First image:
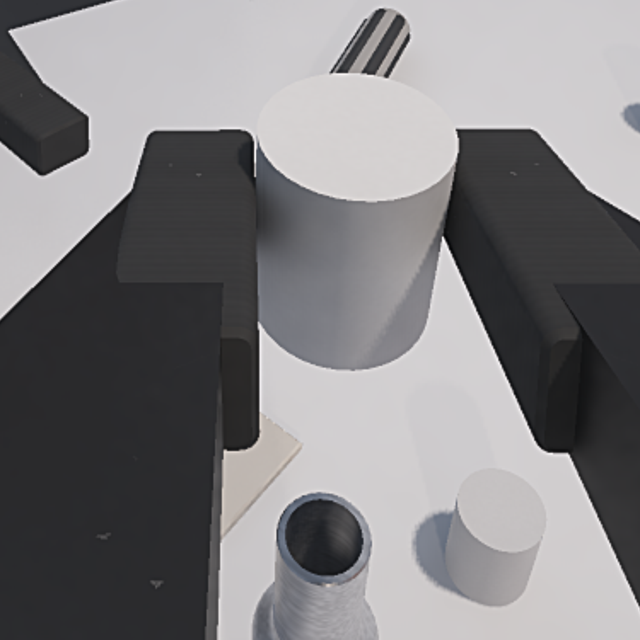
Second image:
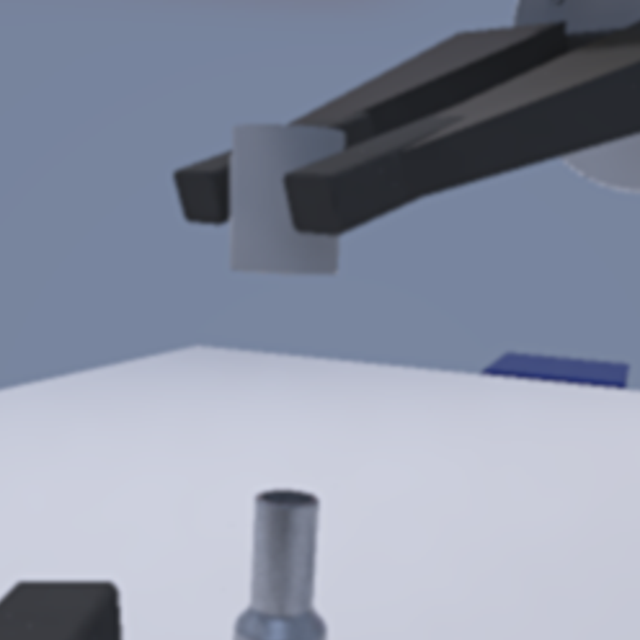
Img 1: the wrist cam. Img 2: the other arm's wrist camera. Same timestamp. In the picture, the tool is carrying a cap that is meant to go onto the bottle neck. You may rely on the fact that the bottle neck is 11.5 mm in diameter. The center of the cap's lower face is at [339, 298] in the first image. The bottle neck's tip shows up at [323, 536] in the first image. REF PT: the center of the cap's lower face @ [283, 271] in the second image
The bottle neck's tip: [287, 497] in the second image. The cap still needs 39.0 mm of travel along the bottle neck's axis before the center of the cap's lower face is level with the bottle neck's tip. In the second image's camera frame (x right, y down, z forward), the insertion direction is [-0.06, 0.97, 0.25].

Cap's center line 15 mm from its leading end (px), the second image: [287, 176]
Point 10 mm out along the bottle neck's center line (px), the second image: [290, 442]

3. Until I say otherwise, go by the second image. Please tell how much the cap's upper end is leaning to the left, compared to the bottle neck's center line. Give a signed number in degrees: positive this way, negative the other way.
1
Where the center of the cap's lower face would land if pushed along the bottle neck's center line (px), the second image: [272, 500]
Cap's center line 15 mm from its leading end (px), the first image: [350, 189]
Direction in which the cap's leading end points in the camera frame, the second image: [-0.05, 0.97, 0.24]

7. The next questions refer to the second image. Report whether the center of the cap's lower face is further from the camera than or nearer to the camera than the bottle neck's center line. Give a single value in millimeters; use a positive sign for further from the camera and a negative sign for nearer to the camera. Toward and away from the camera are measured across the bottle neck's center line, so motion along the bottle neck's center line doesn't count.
-2.3
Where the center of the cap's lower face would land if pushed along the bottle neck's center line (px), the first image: [321, 509]
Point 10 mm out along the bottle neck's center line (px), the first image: [328, 490]
